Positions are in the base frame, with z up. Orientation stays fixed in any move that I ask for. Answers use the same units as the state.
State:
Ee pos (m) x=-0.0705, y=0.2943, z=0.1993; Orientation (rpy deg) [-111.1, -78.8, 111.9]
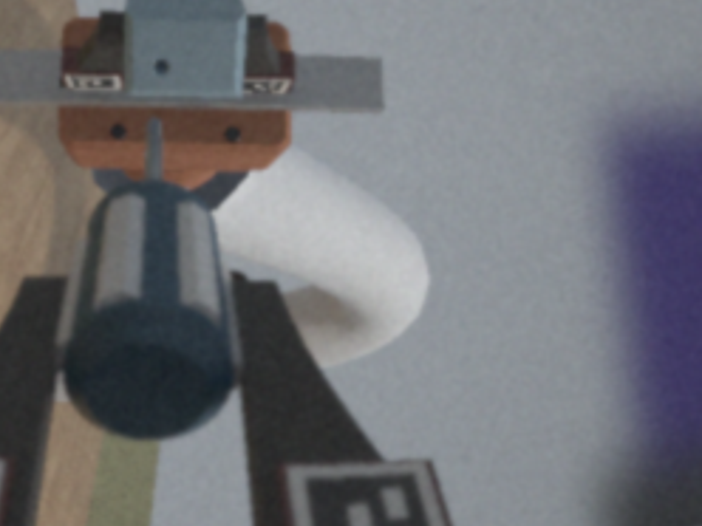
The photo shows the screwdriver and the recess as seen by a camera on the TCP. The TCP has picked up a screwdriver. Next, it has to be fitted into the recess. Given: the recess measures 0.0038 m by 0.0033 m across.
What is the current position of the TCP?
x=-0.0705, y=0.2943, z=0.1993
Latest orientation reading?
[-111.1, -78.8, 111.9]
